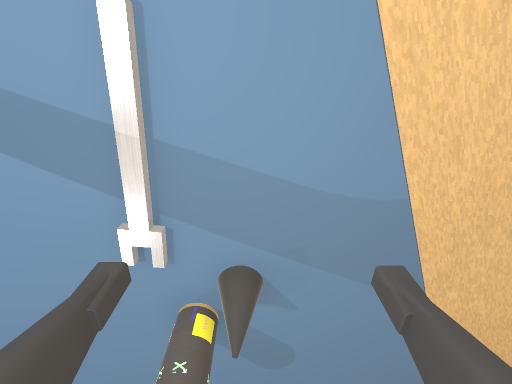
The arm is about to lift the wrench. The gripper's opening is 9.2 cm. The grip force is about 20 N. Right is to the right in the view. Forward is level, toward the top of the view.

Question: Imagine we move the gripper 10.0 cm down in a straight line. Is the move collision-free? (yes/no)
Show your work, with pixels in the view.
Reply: Path of the gripper's tip: [251, 273] to [253, 176]
Height above the table: 16.1 cm to 6.2 cm
Nothing is in the way.
Answer: yes
